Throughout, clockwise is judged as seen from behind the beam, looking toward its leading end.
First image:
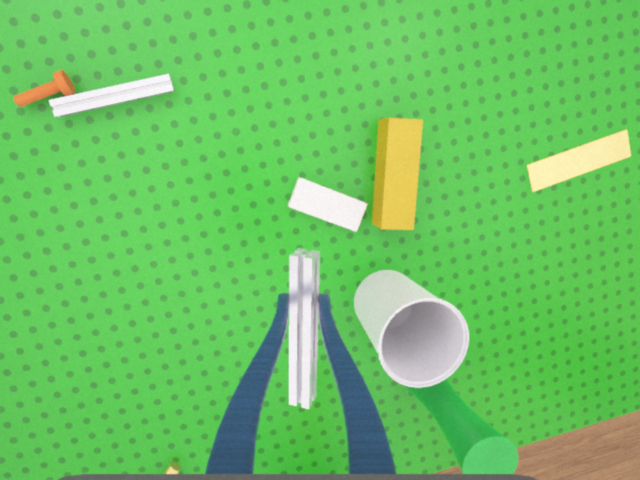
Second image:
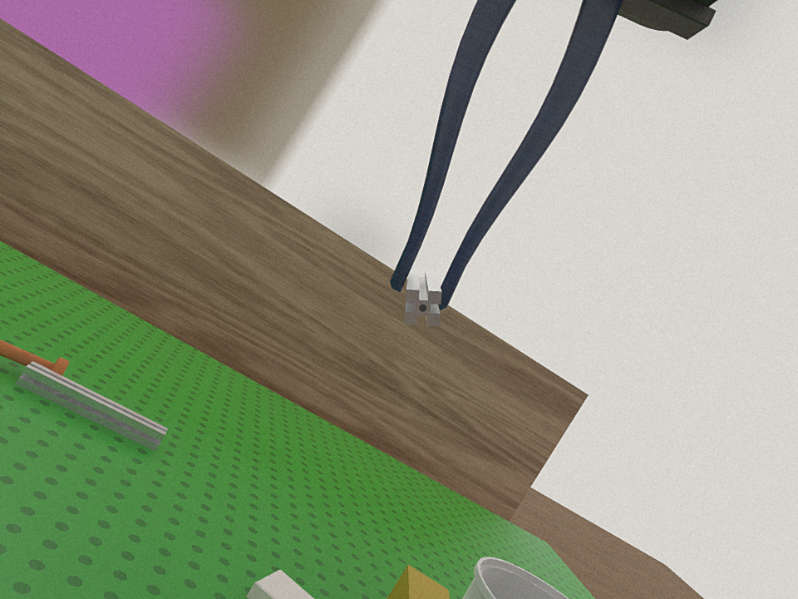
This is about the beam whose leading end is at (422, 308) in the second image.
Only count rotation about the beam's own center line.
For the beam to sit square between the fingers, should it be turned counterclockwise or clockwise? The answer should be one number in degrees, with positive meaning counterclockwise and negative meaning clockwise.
21
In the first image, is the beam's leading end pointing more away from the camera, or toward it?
away
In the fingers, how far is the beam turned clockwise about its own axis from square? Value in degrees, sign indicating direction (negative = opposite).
21
